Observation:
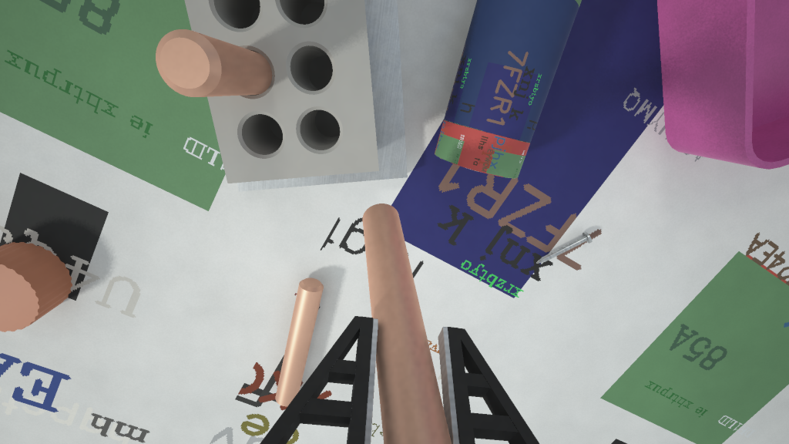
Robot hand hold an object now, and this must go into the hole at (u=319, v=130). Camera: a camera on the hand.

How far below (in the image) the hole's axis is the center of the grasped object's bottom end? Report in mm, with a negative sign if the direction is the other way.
25
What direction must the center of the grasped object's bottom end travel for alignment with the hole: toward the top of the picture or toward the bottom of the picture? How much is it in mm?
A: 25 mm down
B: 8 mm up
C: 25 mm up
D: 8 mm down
C
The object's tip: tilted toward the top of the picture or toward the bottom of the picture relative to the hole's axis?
Up
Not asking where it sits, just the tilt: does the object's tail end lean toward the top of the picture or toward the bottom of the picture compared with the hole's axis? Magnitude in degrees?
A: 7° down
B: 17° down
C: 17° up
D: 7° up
B
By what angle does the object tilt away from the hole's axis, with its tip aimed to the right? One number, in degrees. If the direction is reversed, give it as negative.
-3
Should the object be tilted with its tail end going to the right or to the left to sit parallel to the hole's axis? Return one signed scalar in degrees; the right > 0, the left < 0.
-3
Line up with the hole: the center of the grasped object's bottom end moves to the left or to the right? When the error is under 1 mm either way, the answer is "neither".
Left
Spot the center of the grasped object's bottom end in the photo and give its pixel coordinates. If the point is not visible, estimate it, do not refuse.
(380, 215)
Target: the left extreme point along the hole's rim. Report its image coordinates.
(299, 130)
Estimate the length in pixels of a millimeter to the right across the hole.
3.5
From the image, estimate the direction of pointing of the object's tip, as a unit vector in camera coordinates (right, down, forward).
[-0.13, -0.60, 0.79]
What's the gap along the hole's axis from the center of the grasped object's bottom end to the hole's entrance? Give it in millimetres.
Hard to tell from nearly end-on: about 0 to 7 mm. A look from the side would help.
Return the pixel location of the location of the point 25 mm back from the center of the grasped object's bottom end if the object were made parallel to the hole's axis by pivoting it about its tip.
(383, 249)
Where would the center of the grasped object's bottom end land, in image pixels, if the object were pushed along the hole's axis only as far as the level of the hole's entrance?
(380, 212)
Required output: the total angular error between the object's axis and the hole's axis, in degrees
17
